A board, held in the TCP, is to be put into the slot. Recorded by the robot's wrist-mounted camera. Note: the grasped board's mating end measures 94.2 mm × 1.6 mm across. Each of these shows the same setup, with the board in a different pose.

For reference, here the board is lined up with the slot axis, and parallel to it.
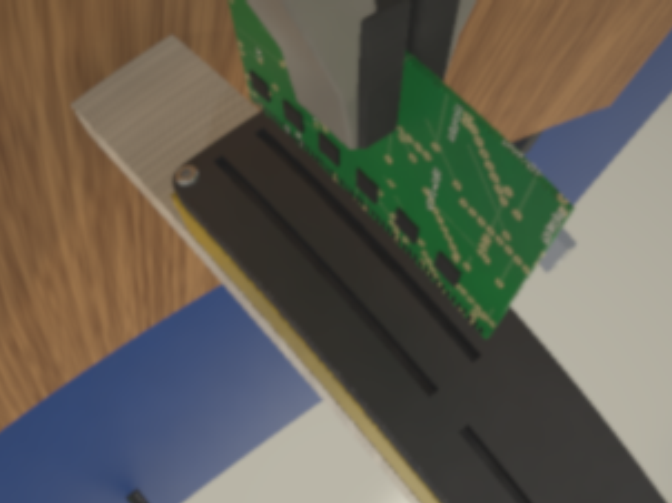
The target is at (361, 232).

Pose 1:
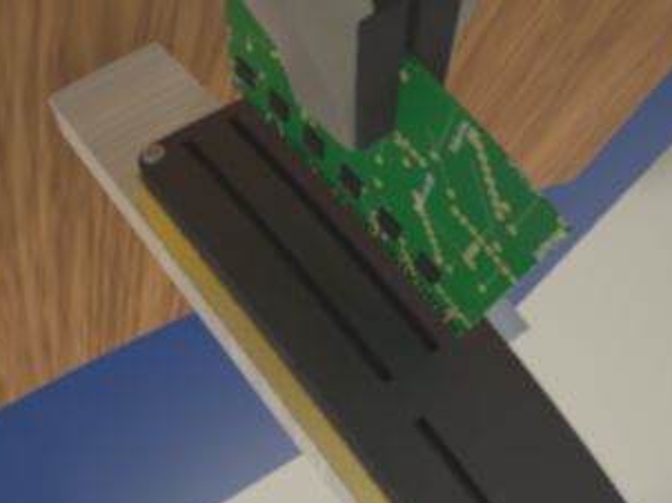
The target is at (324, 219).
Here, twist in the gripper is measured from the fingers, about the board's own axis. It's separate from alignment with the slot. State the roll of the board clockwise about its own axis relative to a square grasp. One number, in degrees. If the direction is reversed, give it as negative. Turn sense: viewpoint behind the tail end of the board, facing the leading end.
1
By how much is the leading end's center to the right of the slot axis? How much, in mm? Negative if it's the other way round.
3.7
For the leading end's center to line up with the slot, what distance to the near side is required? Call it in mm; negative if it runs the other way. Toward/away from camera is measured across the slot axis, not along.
-0.6
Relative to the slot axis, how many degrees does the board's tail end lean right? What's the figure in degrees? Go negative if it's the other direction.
1
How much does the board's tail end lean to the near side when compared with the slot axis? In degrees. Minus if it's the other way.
10
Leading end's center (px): (341, 196)

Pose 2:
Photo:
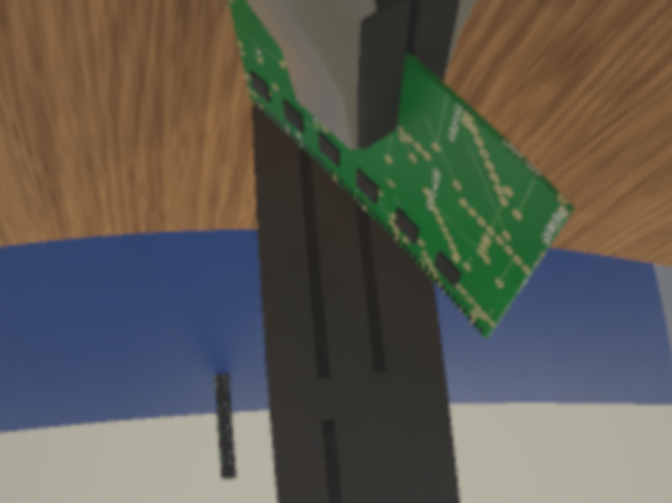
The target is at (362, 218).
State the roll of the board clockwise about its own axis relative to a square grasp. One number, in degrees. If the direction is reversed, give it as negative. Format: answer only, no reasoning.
0
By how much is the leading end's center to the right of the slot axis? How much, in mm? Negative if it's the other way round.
0.3
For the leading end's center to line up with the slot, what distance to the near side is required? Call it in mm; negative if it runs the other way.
-8.5
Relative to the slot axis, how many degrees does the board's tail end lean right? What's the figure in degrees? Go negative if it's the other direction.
3
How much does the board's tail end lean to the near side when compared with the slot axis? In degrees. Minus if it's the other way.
0
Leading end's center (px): (362, 203)

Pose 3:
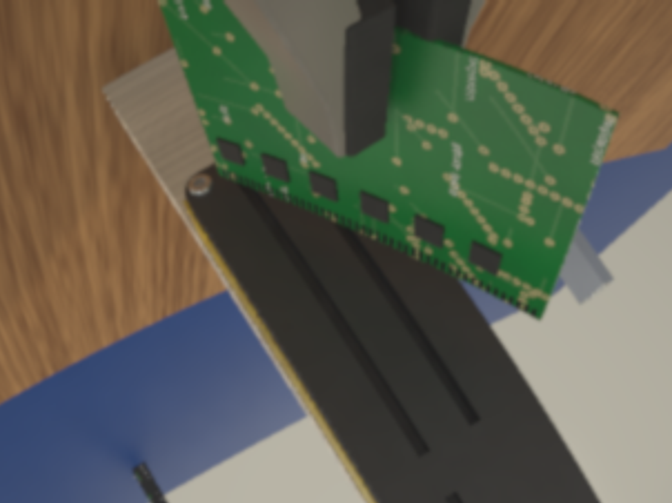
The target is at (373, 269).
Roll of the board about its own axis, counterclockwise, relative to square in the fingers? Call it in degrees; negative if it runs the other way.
19
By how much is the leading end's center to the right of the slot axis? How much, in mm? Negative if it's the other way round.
-1.6
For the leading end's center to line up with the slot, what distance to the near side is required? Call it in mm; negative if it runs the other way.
5.3
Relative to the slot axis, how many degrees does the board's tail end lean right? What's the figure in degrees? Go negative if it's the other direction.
-4
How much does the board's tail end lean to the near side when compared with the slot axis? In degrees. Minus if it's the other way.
-11
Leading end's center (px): (369, 234)

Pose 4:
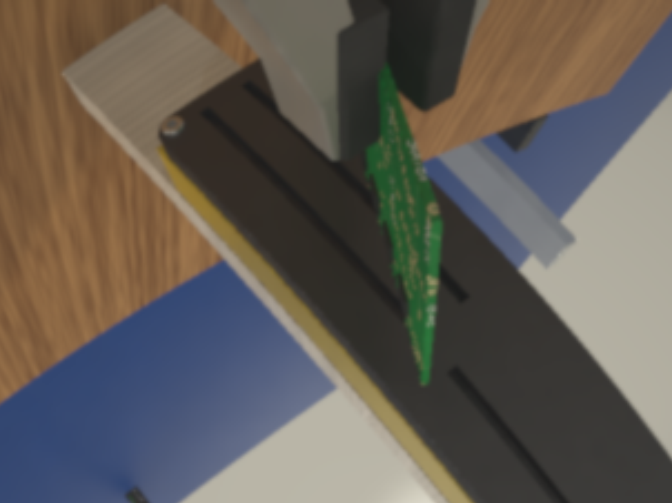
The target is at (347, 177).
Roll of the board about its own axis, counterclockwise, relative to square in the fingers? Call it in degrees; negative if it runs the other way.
-28
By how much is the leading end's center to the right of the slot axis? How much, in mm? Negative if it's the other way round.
8.9
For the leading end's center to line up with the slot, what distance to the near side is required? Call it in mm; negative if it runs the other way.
-17.8
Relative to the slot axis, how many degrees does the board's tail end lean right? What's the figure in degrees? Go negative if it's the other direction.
-5
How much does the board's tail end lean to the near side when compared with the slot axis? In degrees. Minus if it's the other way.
-6
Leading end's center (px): (380, 216)
